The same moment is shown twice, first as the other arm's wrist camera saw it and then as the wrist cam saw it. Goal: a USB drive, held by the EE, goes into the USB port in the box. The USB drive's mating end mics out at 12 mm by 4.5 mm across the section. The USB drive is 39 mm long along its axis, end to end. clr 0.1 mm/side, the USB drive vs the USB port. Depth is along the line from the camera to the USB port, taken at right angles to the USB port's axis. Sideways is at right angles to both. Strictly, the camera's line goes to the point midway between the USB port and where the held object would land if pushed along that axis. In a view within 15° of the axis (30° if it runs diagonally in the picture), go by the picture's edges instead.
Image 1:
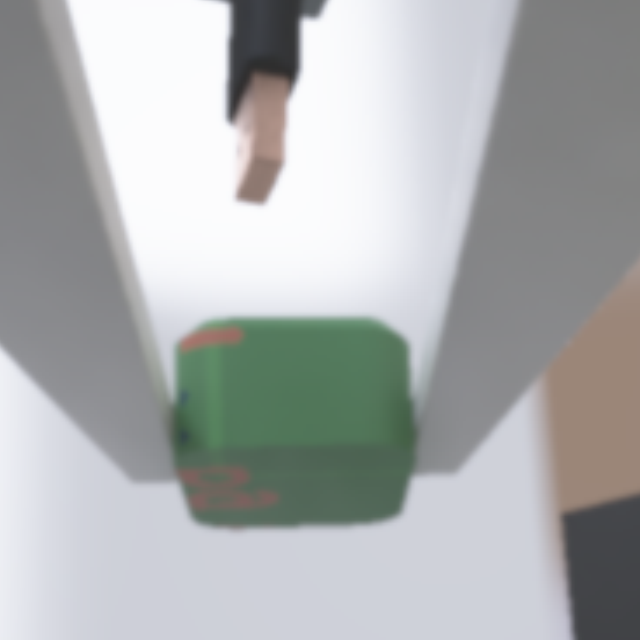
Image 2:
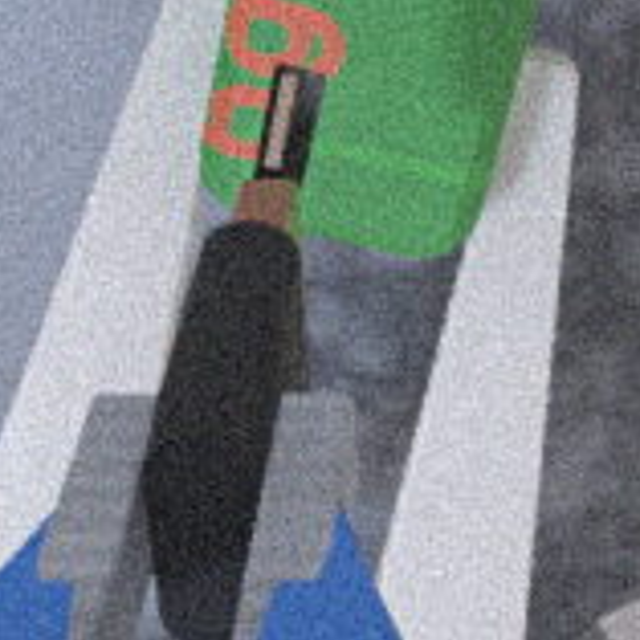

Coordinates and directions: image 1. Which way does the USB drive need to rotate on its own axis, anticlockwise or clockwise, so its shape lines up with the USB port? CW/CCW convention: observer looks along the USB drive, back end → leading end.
Clockwise

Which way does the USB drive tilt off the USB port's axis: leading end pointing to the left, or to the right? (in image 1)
Left

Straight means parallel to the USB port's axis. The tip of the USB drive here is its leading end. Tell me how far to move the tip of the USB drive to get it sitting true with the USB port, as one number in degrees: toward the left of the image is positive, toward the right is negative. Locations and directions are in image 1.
-3°

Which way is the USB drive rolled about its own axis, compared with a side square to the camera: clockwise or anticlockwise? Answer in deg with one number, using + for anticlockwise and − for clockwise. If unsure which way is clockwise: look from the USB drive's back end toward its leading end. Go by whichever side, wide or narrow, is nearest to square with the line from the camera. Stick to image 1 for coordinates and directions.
+11

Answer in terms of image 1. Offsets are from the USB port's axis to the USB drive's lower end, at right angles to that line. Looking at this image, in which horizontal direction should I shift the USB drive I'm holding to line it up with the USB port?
To the left.

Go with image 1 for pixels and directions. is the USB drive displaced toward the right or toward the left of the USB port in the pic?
toward the right

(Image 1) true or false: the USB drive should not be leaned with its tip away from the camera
true

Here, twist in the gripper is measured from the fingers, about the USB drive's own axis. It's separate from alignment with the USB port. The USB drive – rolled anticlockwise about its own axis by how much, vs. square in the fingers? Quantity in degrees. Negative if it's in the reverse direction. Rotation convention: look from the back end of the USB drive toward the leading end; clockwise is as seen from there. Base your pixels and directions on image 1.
0

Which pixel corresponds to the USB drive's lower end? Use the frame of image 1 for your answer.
[258, 184]

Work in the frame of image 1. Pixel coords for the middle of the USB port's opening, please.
[244, 349]

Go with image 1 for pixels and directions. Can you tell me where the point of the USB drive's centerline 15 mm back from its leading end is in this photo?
[262, 79]

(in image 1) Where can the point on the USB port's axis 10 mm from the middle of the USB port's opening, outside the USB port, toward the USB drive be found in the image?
[243, 274]

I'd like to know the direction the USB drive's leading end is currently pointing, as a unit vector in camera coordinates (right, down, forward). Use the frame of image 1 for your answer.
[0.01, 0.96, -0.26]

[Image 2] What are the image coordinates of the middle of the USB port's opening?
[288, 127]

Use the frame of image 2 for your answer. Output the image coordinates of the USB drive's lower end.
[274, 243]

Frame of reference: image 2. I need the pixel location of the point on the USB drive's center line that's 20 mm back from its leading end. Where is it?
[244, 380]

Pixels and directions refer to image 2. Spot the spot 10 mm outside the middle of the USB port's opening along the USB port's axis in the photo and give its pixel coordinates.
[272, 172]

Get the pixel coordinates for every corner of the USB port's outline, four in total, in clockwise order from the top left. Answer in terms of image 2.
[275, 61], [327, 73], [301, 191], [251, 179]

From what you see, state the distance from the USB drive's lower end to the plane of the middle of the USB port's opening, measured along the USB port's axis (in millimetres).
22.5 mm

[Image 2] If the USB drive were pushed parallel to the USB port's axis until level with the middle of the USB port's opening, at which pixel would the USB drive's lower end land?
[310, 133]

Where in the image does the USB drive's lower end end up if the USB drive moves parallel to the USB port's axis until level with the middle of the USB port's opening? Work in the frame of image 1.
[262, 349]

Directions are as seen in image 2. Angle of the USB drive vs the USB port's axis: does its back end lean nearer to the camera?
No

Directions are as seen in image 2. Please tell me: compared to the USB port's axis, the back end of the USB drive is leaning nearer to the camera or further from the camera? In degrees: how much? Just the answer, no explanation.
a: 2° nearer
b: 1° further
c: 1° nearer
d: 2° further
d

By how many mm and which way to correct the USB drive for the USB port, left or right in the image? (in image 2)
2.1 mm left

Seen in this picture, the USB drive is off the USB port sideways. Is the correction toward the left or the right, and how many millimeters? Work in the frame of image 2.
Toward the left, 2.1 mm
